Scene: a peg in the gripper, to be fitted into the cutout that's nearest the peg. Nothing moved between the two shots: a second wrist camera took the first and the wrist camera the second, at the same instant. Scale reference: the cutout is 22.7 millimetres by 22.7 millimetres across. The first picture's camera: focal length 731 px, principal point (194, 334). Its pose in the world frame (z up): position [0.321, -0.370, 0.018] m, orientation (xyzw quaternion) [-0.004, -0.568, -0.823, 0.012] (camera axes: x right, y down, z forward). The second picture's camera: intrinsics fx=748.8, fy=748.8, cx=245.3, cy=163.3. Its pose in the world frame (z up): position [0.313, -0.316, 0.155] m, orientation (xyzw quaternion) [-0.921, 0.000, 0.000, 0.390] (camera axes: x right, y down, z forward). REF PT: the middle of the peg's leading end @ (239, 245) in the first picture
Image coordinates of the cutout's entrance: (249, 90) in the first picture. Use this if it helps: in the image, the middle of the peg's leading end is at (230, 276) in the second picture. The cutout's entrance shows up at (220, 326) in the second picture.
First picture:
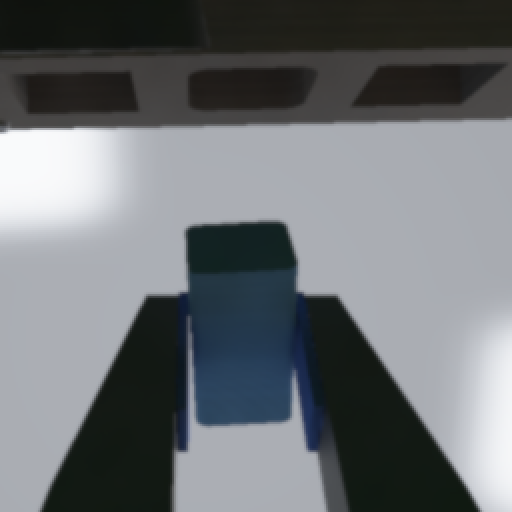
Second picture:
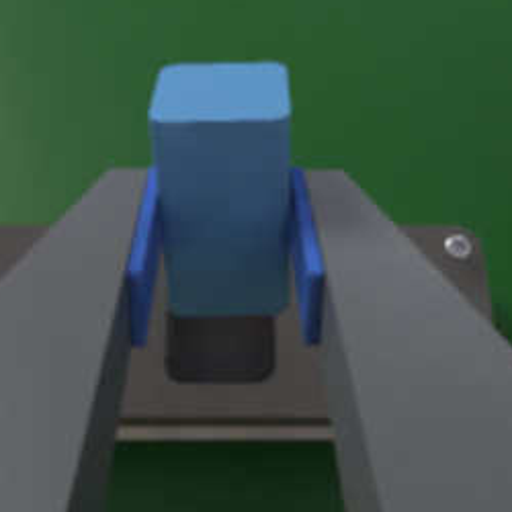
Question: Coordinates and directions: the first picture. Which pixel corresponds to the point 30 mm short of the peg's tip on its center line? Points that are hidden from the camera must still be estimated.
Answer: (240, 373)

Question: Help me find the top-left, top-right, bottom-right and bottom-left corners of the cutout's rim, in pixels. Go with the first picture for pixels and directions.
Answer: (187, 69), (322, 66), (301, 108), (187, 111)

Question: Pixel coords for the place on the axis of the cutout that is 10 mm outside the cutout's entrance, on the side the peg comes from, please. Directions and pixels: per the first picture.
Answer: (250, 145)

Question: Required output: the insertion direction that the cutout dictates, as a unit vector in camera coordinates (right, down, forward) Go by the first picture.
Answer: [-0.03, -1.00, 0.00]

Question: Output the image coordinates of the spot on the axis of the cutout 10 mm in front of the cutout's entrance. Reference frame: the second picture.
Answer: (219, 315)

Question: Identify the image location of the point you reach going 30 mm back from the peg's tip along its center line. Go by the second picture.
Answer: (222, 122)

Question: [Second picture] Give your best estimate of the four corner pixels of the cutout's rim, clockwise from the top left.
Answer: (168, 273), (275, 273), (276, 383), (163, 383)

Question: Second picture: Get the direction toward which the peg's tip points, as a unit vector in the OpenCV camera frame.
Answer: [0.03, 0.86, 0.51]

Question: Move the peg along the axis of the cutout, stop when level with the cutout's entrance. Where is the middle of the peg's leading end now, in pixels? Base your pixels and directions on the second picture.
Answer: (232, 315)

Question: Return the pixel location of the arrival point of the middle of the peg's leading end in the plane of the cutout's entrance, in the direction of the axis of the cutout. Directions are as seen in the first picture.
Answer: (235, 95)

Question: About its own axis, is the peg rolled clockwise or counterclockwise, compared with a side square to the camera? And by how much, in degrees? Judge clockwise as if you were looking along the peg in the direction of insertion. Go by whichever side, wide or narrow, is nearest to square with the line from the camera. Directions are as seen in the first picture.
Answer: clockwise, 4°

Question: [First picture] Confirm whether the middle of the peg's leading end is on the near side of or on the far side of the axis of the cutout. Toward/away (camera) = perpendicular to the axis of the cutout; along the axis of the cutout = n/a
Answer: far side

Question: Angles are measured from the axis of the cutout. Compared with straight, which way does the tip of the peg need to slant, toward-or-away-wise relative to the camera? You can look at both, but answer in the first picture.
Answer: Away from the camera

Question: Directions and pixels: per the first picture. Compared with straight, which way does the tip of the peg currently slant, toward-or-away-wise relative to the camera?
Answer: Toward the camera

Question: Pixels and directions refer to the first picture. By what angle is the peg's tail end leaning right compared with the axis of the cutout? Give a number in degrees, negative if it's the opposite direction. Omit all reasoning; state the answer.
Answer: -1

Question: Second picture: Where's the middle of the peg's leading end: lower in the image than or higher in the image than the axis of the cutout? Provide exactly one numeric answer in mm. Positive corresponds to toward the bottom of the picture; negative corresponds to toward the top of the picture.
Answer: -2.3

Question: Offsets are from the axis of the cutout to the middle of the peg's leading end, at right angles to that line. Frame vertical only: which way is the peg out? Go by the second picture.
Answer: Toward the top
